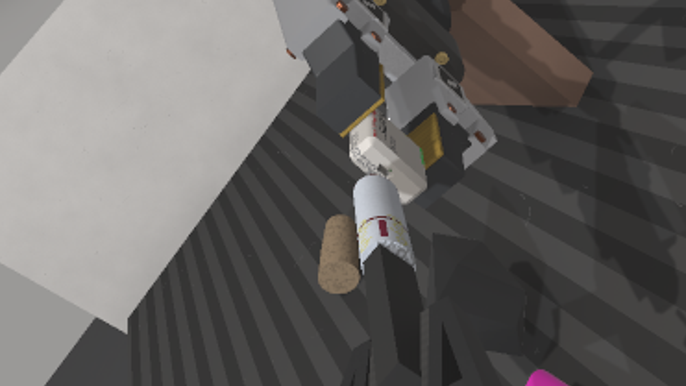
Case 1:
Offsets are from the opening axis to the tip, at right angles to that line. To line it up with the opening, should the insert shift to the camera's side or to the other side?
the other side
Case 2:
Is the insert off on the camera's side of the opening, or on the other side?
the camera's side
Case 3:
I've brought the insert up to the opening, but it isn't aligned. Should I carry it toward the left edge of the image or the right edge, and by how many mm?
The right edge, 2.9 mm
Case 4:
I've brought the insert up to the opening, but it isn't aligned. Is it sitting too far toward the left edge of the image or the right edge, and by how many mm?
The left edge, 2.9 mm
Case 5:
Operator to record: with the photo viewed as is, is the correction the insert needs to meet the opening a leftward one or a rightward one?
Rightward
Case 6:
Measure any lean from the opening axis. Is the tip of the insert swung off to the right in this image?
No.
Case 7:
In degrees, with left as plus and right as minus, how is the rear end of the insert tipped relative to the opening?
-4°
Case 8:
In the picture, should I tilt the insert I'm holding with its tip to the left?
No
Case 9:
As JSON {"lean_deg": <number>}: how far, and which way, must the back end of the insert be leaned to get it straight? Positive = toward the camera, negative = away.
{"lean_deg": -9}
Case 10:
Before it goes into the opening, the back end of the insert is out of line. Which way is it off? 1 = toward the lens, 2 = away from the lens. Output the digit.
1
